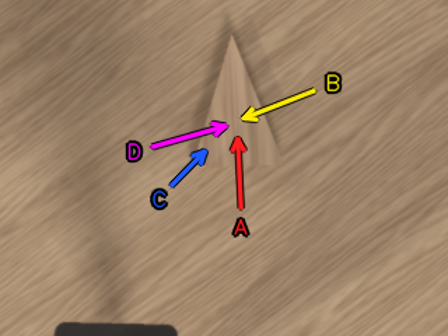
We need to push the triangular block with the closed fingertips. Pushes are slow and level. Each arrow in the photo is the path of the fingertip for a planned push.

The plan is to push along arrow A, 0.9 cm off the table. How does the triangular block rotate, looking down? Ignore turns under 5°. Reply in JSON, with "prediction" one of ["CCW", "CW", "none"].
{"prediction": "none"}
